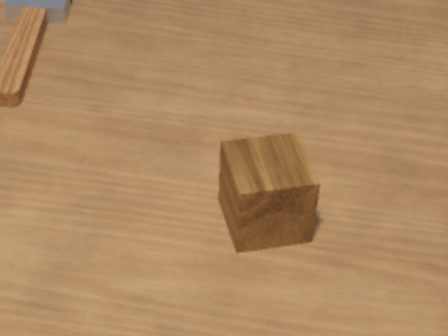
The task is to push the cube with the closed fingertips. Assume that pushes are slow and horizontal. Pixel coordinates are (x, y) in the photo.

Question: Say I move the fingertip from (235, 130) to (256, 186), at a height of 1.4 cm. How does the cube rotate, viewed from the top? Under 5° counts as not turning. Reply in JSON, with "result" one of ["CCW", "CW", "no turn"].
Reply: {"result": "no turn"}

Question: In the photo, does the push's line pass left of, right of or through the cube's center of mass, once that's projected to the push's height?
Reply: Through it

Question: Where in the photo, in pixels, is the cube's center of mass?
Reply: (266, 192)

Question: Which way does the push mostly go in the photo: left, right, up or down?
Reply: down
